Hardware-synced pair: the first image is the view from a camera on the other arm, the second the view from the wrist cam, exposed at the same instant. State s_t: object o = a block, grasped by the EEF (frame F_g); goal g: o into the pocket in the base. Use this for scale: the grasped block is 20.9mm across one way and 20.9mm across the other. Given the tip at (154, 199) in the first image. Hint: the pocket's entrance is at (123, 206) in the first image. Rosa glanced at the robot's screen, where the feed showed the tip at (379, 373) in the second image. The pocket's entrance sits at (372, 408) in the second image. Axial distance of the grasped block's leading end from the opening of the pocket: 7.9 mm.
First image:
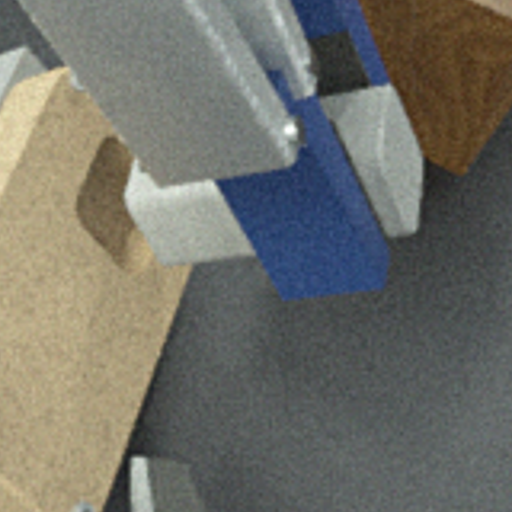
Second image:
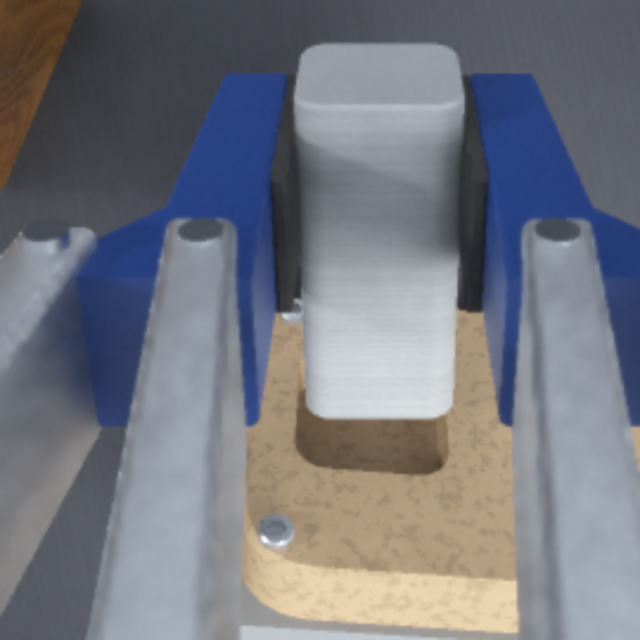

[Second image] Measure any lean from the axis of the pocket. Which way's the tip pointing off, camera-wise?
Toward the camera.

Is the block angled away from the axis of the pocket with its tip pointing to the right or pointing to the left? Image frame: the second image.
right

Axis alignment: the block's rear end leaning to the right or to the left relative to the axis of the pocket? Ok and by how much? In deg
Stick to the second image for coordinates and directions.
left, 9 deg

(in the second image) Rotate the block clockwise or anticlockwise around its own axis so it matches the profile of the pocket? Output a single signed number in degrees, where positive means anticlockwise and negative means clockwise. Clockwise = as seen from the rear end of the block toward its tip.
1
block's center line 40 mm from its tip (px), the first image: (358, 166)
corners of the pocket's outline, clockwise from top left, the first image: (107, 125), (172, 200), (138, 287), (69, 213)
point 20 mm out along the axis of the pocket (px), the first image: (205, 187)
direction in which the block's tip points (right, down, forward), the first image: [-0.85, 0.15, 0.51]
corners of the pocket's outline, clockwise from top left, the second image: (301, 346), (443, 358), (450, 477), (292, 465)
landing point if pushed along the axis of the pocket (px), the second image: (372, 408)
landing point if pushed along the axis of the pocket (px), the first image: (123, 206)
